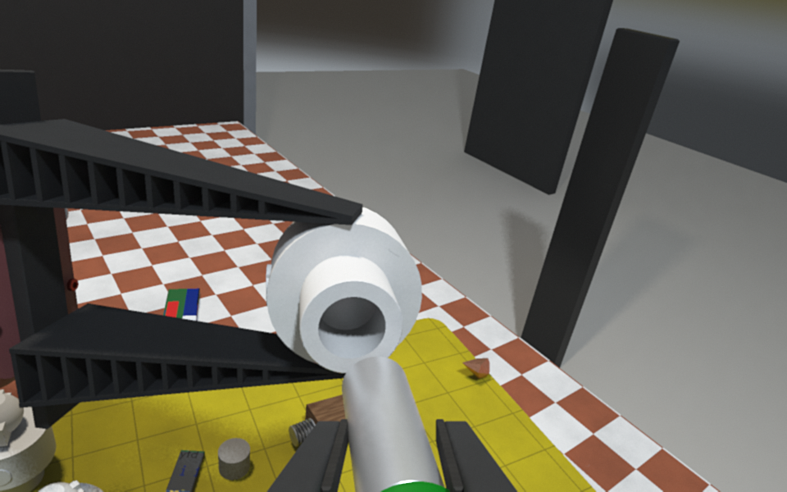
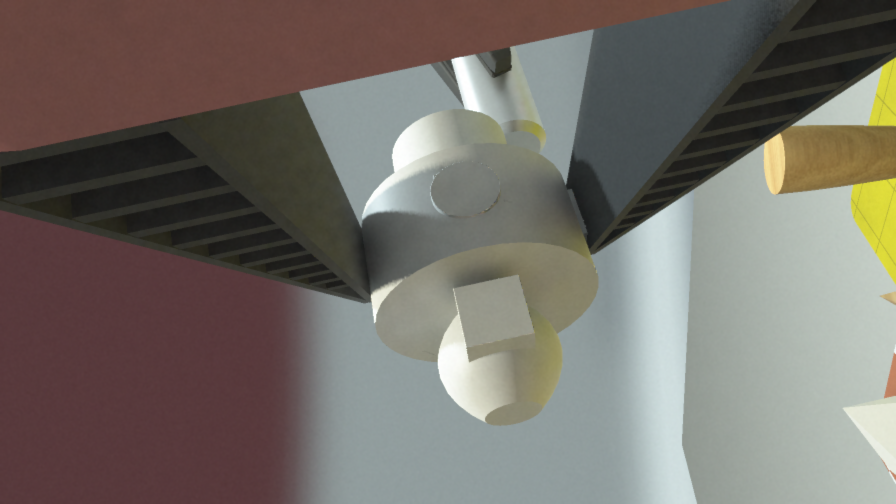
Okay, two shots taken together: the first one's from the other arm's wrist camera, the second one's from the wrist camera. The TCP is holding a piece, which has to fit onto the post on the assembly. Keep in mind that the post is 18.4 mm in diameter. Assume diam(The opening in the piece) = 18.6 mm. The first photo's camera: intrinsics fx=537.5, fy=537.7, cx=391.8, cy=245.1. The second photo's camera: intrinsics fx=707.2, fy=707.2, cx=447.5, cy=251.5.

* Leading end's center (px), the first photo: (352, 328)
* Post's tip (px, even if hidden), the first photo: (373, 381)
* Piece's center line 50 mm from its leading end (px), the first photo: (339, 266)
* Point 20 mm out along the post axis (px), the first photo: (365, 348)
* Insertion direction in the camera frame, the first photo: [0.16, 0.30, -0.94]
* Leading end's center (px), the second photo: (448, 150)
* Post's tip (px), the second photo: (513, 151)
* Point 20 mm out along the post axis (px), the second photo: (532, 211)
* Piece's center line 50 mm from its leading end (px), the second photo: (491, 324)
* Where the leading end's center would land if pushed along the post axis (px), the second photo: (448, 147)
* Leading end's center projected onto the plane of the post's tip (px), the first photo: (352, 329)
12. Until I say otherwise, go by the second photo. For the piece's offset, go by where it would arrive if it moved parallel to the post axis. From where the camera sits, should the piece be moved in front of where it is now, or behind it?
behind
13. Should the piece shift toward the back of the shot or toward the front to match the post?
Toward the back
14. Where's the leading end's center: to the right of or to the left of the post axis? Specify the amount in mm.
Left, 16 mm
